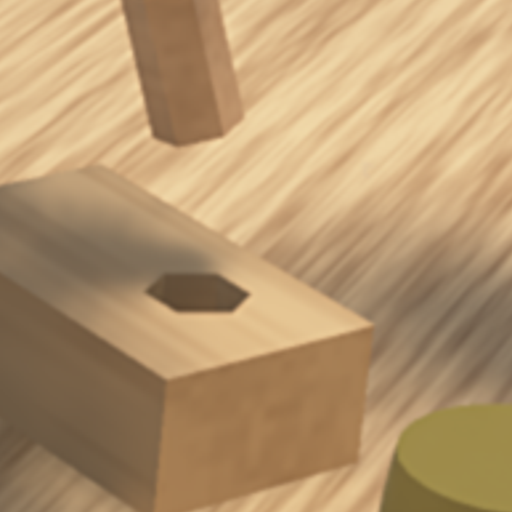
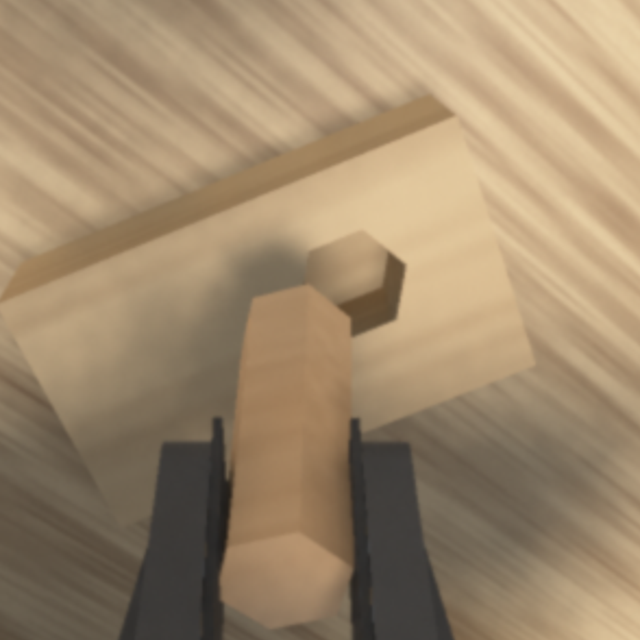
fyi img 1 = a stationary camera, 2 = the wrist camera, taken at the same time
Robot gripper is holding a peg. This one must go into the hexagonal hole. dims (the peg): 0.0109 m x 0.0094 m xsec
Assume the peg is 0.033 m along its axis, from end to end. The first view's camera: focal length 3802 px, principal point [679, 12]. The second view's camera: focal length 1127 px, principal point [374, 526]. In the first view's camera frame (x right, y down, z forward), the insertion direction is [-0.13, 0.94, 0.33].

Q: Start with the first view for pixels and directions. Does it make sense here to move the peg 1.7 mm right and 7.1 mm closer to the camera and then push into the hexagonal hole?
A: Not yet. Tilt the peg's back end 17° right, pivoting on its tip. Roll it 4° counterclockwise, as seen from its back end. Then make that move, and guide it straight in.
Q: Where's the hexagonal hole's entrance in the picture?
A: [197, 293]
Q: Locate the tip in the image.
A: [198, 128]
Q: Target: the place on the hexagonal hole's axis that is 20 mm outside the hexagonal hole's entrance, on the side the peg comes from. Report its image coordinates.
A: [213, 131]
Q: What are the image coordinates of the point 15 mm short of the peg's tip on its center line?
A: [171, 7]
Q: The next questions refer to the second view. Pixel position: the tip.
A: [296, 331]
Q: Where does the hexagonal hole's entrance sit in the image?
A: [353, 286]
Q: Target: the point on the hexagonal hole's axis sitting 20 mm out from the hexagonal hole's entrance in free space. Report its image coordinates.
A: [375, 344]
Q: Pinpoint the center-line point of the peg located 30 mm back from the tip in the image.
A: [285, 555]
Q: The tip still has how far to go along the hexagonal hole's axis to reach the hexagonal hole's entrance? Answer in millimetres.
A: 17.4 mm
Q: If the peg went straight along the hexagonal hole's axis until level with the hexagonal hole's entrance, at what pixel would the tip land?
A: [287, 281]
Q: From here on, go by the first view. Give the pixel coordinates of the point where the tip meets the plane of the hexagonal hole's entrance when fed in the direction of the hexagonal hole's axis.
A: [185, 266]
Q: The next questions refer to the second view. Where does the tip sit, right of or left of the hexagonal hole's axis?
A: left
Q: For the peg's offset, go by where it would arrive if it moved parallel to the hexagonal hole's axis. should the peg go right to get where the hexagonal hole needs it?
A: yes
